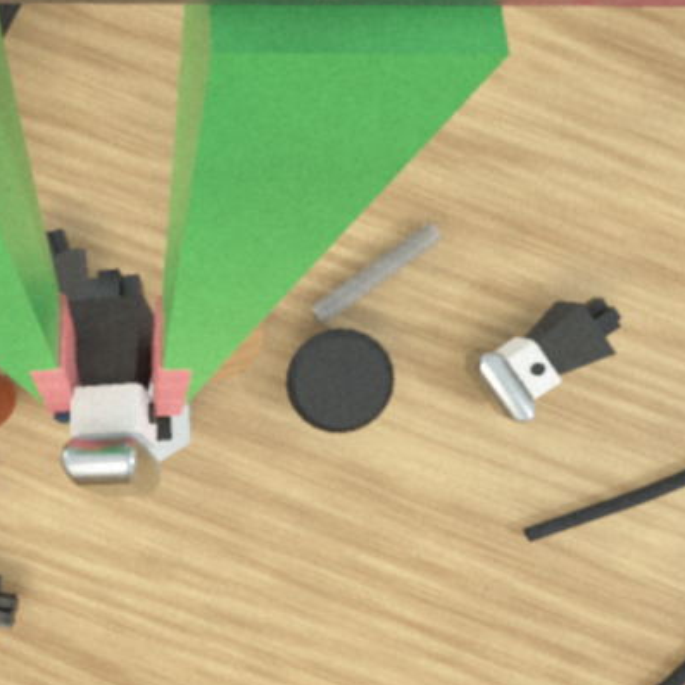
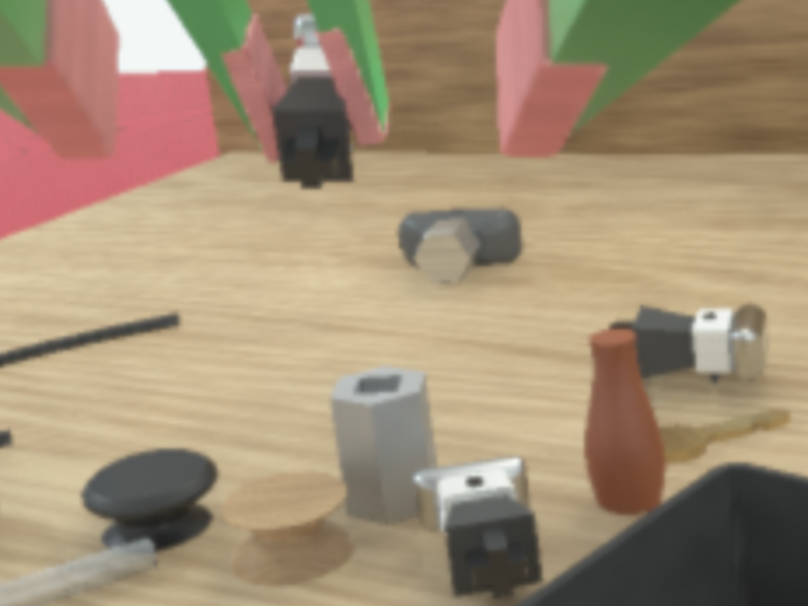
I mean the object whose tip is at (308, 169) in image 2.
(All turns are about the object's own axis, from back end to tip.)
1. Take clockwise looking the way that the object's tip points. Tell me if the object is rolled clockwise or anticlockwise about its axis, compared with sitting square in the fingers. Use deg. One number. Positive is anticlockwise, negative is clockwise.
12.4
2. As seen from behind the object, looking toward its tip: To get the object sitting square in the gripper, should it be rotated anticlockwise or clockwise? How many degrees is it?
clockwise, 12.4 degrees
